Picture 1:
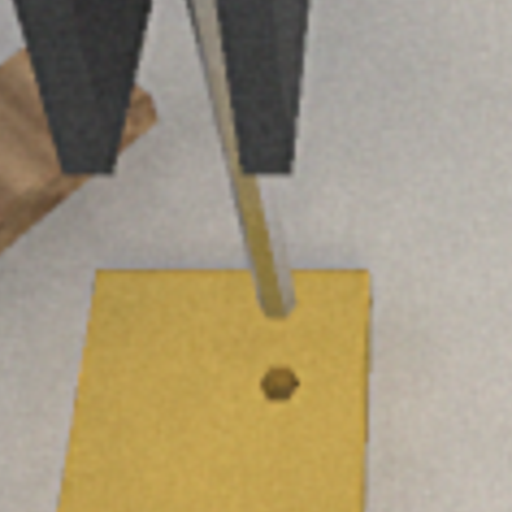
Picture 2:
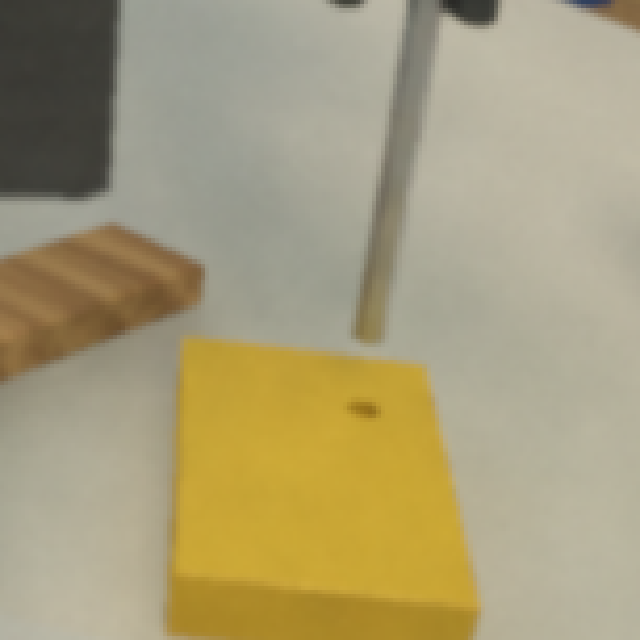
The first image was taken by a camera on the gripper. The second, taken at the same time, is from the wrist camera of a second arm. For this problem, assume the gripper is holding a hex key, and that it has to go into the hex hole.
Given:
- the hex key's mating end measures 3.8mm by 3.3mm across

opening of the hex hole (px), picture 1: (279, 383)
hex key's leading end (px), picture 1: (278, 305)
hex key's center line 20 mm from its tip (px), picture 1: (256, 204)
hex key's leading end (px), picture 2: (368, 339)
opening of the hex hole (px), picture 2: (363, 409)
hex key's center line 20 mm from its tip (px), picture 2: (397, 173)
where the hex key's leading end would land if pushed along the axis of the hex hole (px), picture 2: (359, 383)
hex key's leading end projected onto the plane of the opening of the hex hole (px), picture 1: (283, 330)
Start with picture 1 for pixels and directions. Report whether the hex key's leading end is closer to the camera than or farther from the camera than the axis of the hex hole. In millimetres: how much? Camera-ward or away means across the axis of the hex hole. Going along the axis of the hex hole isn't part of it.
5.6 mm farther
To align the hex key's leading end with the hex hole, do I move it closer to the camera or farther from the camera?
closer
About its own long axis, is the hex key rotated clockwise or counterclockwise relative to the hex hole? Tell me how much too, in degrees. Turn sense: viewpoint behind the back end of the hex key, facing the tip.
Can't tell exactly from this view: somewhere between 24° clockwise and 5° counterclockwise. A closer look or another angle would help.
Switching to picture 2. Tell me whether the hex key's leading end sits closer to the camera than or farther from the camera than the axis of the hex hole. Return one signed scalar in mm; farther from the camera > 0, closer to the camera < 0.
5.7
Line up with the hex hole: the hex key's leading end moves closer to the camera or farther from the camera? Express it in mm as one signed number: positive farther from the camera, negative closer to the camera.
-5.7
